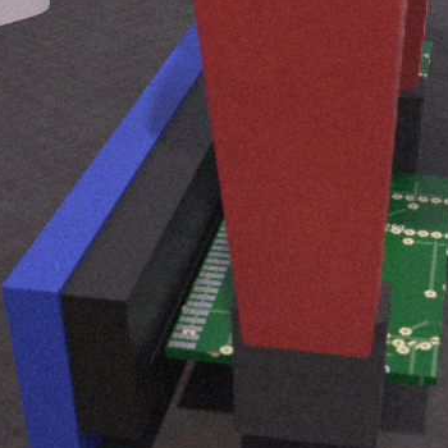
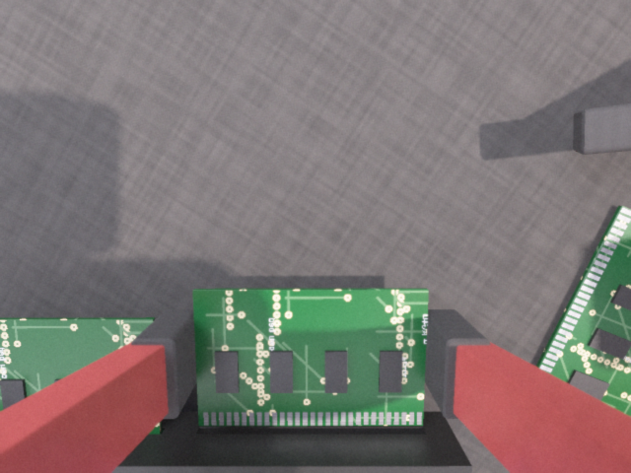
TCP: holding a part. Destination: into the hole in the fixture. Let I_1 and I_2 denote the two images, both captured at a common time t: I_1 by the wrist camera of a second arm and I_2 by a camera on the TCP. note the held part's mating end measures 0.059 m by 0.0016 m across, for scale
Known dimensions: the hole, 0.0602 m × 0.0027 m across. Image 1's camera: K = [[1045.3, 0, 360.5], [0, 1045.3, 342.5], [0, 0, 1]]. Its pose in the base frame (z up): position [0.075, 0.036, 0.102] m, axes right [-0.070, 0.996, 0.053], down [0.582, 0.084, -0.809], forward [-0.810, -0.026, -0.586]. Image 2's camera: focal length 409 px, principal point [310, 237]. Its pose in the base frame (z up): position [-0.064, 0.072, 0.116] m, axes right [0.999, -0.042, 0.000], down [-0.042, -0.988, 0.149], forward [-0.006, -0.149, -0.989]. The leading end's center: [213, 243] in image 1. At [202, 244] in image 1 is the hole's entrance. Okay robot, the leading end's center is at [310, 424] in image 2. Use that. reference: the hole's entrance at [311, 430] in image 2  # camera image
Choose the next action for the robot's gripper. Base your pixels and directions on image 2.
It's lined up and straight, so guide it straight in.

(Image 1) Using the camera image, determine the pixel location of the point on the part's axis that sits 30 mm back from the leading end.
[401, 262]

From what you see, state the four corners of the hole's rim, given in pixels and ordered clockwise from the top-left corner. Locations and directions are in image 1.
[240, 154], [240, 168], [150, 363], [149, 346]

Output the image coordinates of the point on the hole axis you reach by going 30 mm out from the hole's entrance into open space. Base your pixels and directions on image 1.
[389, 263]

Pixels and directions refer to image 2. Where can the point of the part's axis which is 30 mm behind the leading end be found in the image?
[310, 316]

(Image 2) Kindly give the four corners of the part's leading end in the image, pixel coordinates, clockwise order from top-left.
[204, 422], [417, 422], [419, 426], [202, 426]

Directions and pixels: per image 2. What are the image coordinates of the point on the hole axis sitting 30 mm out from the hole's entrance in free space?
[311, 322]

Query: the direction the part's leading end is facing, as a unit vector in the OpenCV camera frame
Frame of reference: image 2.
[0.00, 0.99, 0.15]

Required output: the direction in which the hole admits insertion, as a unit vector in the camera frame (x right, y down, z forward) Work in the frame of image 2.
[0.00, 0.99, 0.15]

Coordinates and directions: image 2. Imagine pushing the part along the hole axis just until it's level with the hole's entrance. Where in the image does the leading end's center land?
[310, 430]

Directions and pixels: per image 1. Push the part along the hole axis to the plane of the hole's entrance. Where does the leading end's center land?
[202, 242]
